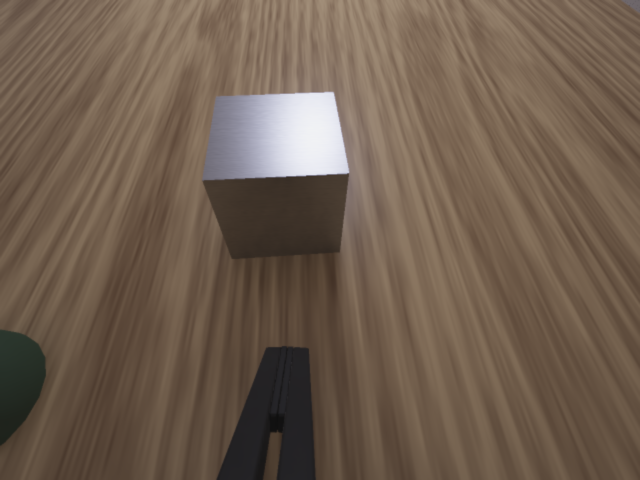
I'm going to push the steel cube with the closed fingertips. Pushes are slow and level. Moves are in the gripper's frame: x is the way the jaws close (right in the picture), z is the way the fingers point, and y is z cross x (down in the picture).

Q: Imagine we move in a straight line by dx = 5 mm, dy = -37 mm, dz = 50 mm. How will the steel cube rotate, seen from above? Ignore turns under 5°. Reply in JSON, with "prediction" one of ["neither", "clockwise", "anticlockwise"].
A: {"prediction": "anticlockwise"}

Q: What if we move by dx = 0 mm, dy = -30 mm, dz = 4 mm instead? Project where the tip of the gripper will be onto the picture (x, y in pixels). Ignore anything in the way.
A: (287, 271)
